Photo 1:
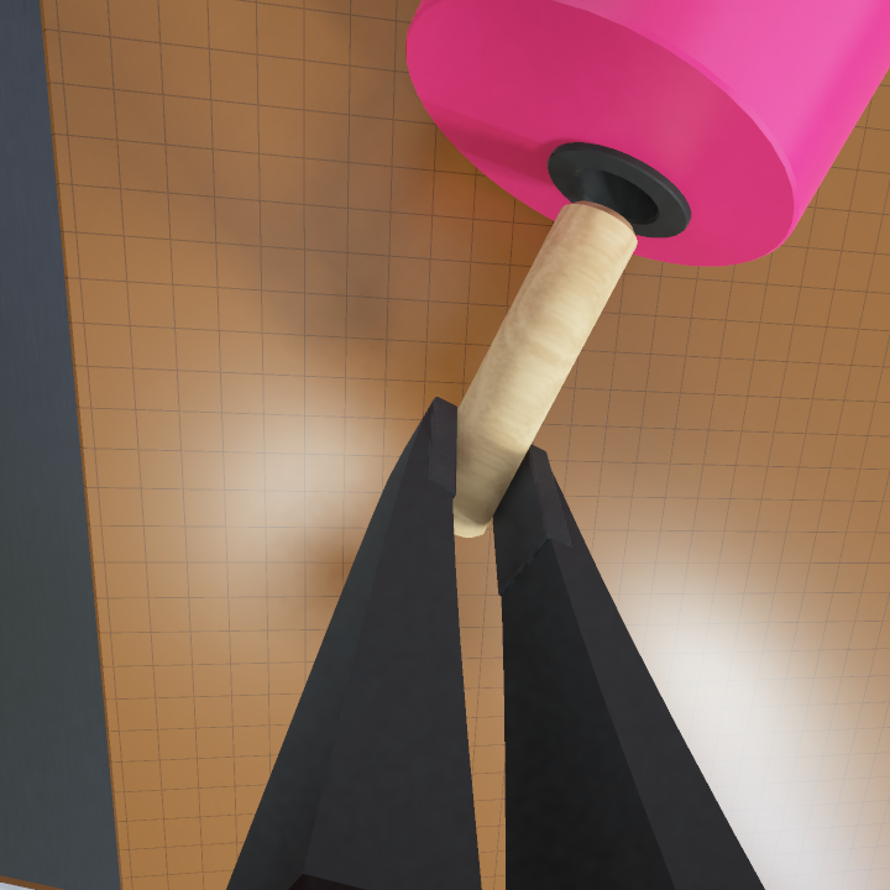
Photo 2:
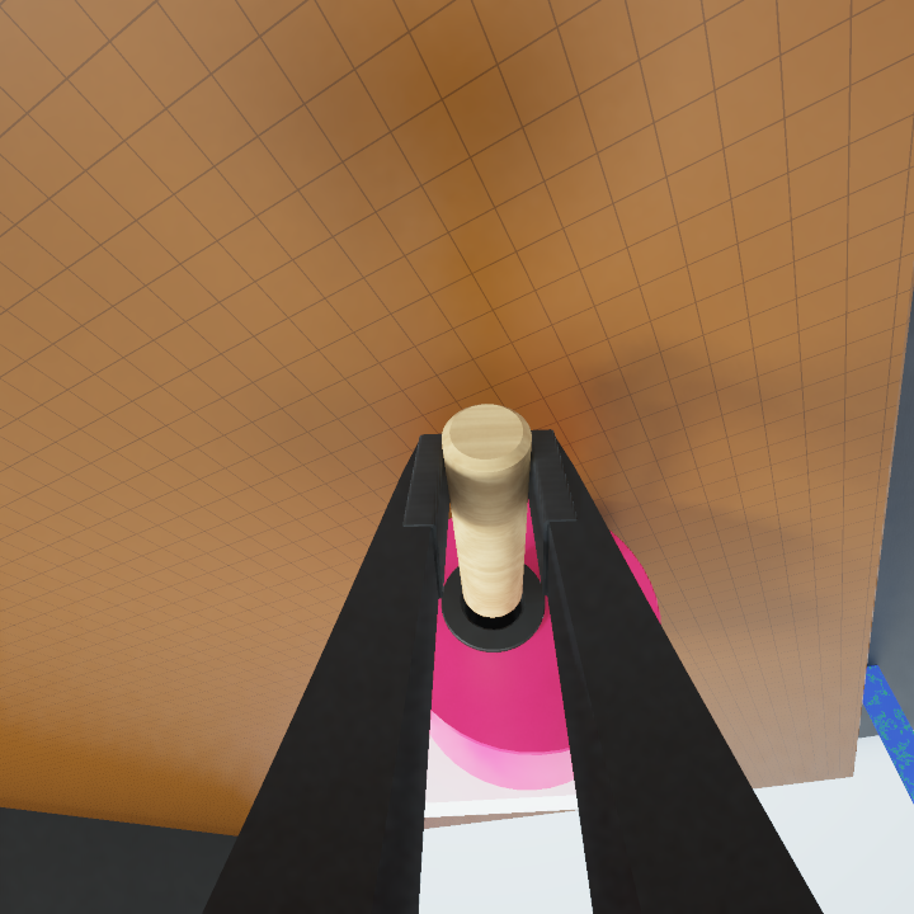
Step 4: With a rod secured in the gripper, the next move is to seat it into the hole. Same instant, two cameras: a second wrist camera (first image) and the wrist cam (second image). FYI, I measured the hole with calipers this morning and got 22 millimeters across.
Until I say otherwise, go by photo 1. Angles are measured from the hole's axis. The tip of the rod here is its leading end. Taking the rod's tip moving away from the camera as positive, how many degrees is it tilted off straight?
2°
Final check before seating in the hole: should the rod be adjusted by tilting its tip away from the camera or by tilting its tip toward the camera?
It should be adjusted by tilting its tip 2° toward the camera.
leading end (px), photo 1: [601, 221]
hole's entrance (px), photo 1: [614, 198]
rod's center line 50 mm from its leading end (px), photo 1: [507, 401]
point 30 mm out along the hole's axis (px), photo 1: [554, 308]
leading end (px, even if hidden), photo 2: [492, 590]
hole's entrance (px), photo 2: [492, 598]
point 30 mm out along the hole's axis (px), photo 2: [491, 555]
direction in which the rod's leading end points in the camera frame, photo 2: [0.05, 0.63, 0.77]
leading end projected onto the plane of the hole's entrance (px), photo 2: [492, 598]
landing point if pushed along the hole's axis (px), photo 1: [614, 198]
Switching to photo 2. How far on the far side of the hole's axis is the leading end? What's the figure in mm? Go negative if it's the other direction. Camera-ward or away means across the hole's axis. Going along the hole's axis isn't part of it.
0.0
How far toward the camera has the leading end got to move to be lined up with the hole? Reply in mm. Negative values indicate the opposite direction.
0.0
